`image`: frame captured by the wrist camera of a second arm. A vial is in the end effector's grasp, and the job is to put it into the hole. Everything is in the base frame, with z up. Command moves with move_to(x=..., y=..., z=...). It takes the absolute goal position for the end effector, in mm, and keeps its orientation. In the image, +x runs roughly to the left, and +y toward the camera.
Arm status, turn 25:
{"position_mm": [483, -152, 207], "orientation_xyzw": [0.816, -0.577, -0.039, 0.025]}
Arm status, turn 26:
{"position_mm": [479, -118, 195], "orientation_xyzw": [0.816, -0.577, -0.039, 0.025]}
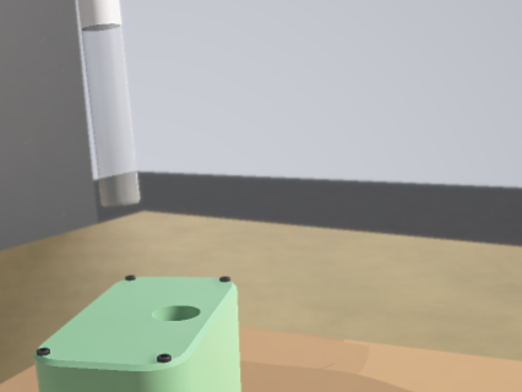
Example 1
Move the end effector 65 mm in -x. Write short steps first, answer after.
Now at [479, -118, 195]
Move by [-65, 0, 0]
x: 479 - 65 = 414
y: -118 + 0 = -118
z: 195 + 0 = 195
Answer: move_to(x=414, y=-118, z=195)
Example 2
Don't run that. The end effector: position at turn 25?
[483, -152, 207]
